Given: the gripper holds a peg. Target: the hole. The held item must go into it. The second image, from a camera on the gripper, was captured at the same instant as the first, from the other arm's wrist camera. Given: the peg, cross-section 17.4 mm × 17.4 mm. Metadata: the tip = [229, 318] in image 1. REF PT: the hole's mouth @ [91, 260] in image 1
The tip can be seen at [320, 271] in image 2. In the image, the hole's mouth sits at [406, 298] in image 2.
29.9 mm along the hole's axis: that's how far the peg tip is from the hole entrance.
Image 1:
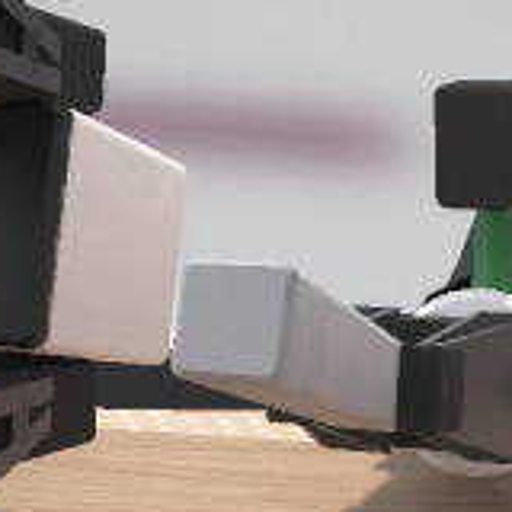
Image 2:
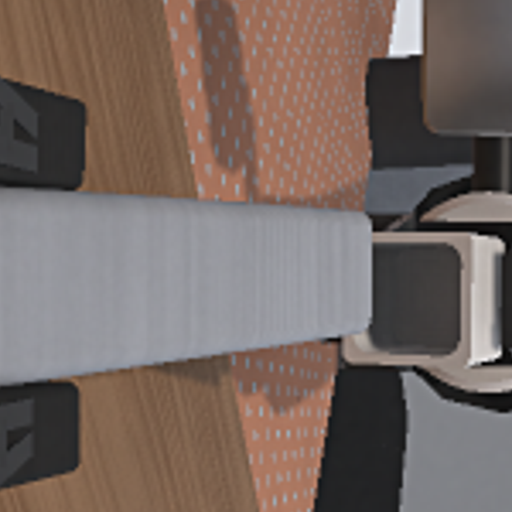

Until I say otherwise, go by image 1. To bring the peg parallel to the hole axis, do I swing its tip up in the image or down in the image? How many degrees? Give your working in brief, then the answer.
Tip at [229, 318]
50 mm back along its center line: [334, 369]
If it were straight, that would be at [344, 345]
The difference has a component of 26.2 px down in the image
At about 5.51 px/mm, that's 26.2 / 5.51 = 4.8 mm
Its tail end leans asin(4.8 / 50) = 6° that way, so its tip points up in the image
=> 6° down
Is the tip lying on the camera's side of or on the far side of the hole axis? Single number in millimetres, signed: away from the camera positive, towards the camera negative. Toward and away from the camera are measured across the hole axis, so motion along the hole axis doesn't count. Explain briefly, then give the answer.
Image 1: tip at [229, 318], hole at [91, 260]
Image 2: tip at [320, 271], hole at [406, 298]
Let g be the gap along the axis, d the offset away from image 1's camera, and s the offset downward in image 1
s ≈ 2.6 mm
In image 1 it looks 20.4 mm out along the axis: 0.55 g - 0.84 d + 0.02 s = 20.4
In image 2 it looks -4.3 mm across the axis (down is positive): 0.99 d + 0.12 s = -4.3
Solving: g = 29.9 mm, d = -4.7 mm
=> -4.7
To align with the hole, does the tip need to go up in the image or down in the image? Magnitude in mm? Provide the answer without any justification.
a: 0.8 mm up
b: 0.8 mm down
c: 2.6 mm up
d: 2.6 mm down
c
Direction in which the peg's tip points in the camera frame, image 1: [-0.29, -0.24, -0.93]
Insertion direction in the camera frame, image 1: [-0.32, -0.15, -0.93]
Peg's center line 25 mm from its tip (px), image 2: [226, 274]
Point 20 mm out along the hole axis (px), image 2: [365, 300]
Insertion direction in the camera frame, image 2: [0.38, -0.02, 0.92]
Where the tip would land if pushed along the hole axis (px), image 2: [387, 273]
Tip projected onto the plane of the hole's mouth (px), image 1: [118, 291]
